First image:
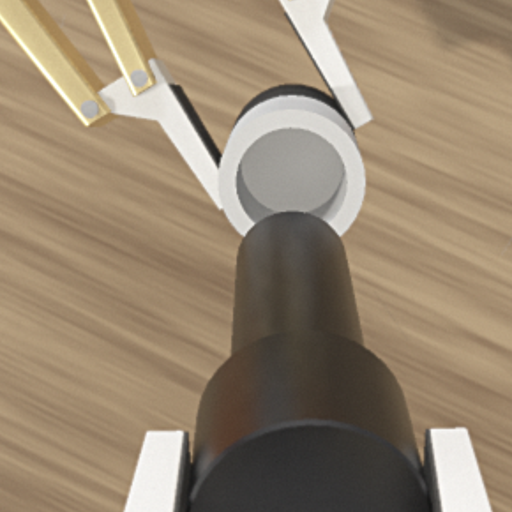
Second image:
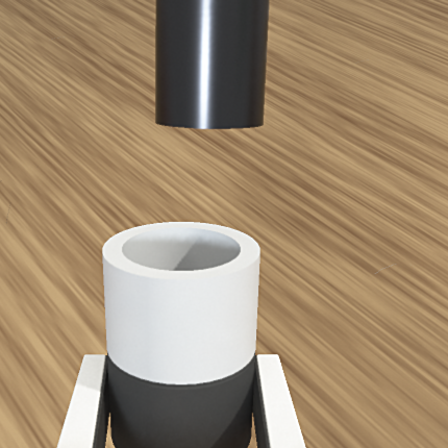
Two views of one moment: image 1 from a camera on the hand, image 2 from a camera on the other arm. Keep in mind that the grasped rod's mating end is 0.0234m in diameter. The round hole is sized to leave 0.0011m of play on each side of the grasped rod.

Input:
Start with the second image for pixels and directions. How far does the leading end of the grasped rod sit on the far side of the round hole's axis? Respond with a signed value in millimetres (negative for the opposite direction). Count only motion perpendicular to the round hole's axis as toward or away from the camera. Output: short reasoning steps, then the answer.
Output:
The second image: tip at x=209, y=123, round hole at x=181, y=247
The first image: tip at x=291, y=263, round hole at x=291, y=182
Let g be the gap along the axis, d the offset away from the second image's camera, and s the offset to the right in the second image
s ≈ 5.8 mm
In the second image it looks 26.9 mm out along the axis: 0.93 g + 0.36 d - 0.01 s = 26.9
In the first image it looks 16.9 mm out along the axis: 0.21 g + 0.82 d + 0.53 s = 16.9
Solving: g = 24.9 mm, d = 10.5 mm
Answer: 10.5
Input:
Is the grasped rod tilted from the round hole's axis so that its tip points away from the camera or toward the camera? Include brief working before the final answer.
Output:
If it were straight, the grasped rod would be seen about 79° from end-on
It's seen about 85° from end-on
Its back end leans 85 - 79 = 6° away from the camera, so its tip points toward the camera
Answer: toward
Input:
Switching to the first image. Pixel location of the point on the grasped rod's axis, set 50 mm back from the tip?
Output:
x=298, y=369
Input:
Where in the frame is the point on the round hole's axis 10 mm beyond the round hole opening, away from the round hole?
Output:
x=291, y=192
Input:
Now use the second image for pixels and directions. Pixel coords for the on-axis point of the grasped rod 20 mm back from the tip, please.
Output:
x=211, y=25
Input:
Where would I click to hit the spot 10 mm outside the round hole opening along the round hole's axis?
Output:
x=181, y=203
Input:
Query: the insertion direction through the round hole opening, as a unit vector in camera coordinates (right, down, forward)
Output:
[0.00, 0.93, 0.37]
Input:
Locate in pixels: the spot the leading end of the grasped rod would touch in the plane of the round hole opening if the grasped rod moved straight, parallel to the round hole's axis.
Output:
x=207, y=231
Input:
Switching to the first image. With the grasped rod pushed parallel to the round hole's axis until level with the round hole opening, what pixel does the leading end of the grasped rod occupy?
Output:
x=292, y=233
